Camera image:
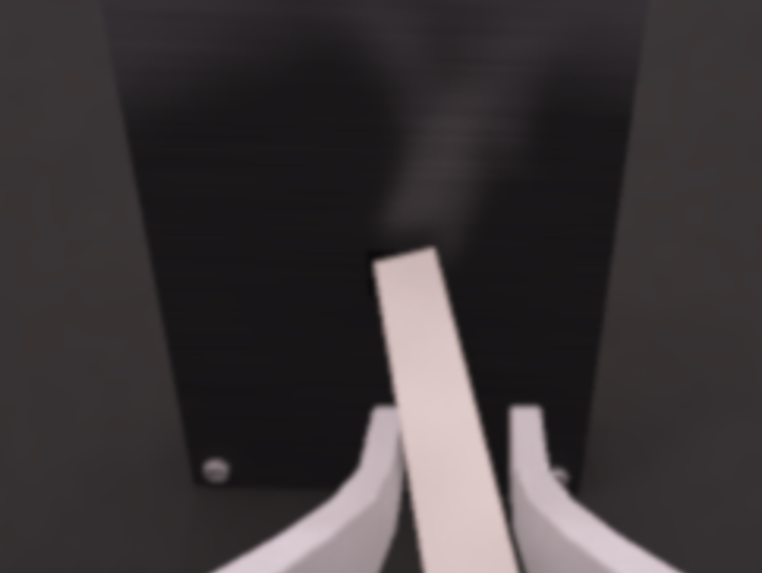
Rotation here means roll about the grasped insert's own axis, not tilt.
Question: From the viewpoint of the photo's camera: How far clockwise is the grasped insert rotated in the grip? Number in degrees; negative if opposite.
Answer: -10.0
